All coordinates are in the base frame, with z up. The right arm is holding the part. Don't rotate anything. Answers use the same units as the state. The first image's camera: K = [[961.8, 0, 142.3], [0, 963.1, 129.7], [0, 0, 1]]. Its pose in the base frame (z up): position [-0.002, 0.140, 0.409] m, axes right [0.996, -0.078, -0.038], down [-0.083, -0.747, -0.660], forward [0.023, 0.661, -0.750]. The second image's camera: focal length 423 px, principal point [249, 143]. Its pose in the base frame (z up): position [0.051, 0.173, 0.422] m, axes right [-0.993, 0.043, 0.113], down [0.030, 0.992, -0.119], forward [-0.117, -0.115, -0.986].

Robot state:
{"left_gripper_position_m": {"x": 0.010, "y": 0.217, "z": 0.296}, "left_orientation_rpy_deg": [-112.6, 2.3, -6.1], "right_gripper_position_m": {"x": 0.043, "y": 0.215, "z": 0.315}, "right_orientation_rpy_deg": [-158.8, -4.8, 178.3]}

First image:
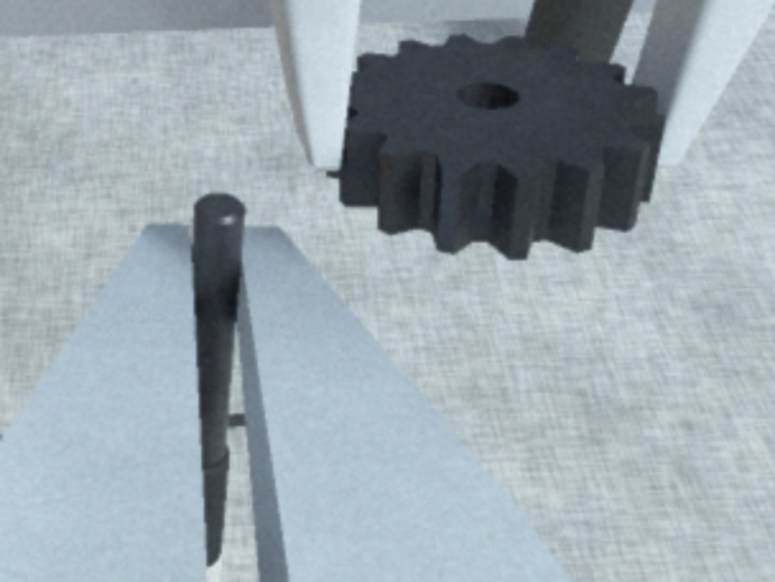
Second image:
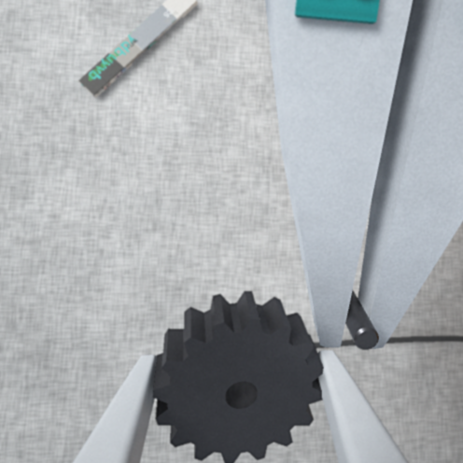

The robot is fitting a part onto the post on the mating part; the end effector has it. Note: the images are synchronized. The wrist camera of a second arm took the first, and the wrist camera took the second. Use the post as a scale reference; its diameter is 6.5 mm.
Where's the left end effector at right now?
{"x": 0.010, "y": 0.217, "z": 0.296}
